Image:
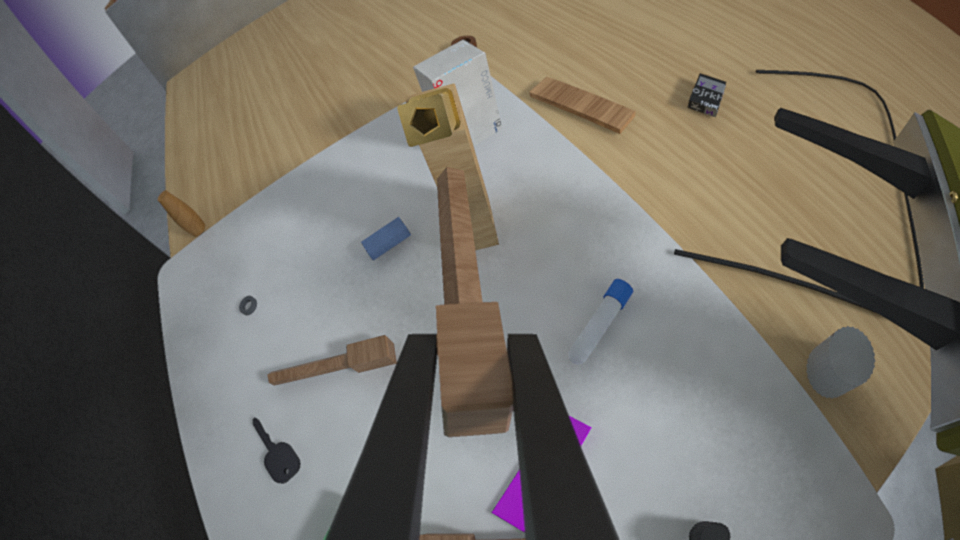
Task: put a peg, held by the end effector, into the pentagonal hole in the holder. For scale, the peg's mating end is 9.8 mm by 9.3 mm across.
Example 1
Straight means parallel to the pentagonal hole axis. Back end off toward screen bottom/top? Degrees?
Toward screen bottom, 21°
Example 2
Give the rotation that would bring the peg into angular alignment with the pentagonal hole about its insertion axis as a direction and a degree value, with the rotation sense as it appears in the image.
anticlockwise 15 deg
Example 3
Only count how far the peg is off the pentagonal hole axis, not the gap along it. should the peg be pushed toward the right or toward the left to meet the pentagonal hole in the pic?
toward the left
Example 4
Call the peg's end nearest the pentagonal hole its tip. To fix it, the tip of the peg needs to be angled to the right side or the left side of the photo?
It needs to be angled to the right side.
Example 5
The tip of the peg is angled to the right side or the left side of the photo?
It is angled to the left side.
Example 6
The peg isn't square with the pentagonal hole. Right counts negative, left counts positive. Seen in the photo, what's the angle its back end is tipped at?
-5°
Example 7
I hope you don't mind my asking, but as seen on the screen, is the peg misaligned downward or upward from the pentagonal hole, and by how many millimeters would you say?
Downward, 18 mm
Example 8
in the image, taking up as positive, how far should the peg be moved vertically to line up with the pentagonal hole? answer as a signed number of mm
+18 mm
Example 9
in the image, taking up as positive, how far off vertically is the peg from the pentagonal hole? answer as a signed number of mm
-18 mm
